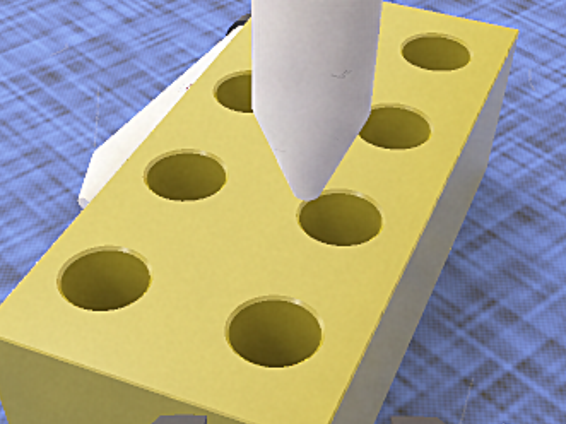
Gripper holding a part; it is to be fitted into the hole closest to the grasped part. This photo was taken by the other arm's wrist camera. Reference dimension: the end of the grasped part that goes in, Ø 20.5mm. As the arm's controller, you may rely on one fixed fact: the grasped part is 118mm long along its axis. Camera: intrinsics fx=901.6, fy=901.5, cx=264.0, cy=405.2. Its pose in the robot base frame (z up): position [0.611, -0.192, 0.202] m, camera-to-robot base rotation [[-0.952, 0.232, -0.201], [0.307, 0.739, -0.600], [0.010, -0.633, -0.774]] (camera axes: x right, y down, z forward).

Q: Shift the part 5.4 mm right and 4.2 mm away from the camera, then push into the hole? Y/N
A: No. That move goes the wrong way. Move the part 5.4 mm left and 4.2 mm away from the camera. Then guide it straight in.
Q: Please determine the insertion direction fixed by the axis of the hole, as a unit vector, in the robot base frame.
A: [0.00, 0.00, -1.00]
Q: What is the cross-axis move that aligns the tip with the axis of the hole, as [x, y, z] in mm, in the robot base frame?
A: [3.6, -5.8, 0.0]
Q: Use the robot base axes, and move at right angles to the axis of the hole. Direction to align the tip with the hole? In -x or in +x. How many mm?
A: +x, 3.6 mm
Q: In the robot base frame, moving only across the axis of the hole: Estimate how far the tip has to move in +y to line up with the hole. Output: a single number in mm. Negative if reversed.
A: -5.8
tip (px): [306, 192]
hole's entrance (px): [275, 330]
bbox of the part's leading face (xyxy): [293, 183, 320, 200]
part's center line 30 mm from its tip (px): [314, 41]
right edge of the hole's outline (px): [321, 332]
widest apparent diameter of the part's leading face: 27 px
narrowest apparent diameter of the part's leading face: 17 px
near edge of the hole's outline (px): [273, 365]
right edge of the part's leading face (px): [320, 192]
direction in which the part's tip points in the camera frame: [-0.01, 0.63, 0.78]
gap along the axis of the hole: 42.0 mm
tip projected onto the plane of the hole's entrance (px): [298, 344]
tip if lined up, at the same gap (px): [279, 177]
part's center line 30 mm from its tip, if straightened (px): [315, 41]
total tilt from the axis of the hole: 0.3°
